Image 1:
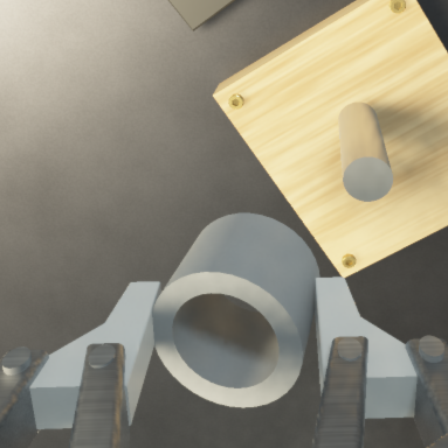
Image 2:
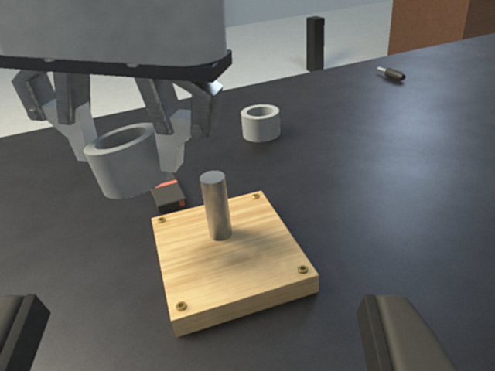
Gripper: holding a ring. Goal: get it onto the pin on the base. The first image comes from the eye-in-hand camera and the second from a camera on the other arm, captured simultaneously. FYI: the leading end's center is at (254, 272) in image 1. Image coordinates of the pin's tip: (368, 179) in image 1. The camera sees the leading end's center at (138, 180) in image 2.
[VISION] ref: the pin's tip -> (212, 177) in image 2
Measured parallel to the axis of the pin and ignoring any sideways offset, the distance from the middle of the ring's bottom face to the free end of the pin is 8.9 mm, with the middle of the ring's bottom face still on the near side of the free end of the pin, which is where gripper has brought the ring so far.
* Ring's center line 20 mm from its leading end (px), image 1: (226, 336)
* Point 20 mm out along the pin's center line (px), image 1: (376, 228)
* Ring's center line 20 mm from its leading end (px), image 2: (121, 140)
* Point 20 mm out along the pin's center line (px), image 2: (206, 140)
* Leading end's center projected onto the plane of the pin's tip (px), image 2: (142, 196)
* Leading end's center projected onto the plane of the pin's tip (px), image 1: (258, 248)
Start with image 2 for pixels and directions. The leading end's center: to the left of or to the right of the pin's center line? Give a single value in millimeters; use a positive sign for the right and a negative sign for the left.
-34
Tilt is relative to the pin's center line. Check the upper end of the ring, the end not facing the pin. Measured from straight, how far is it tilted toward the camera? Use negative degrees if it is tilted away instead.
-6°
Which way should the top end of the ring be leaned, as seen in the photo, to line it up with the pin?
Right
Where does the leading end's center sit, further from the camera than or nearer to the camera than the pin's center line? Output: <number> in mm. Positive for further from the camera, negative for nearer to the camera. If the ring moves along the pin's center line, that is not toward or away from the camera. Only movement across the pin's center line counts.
-5
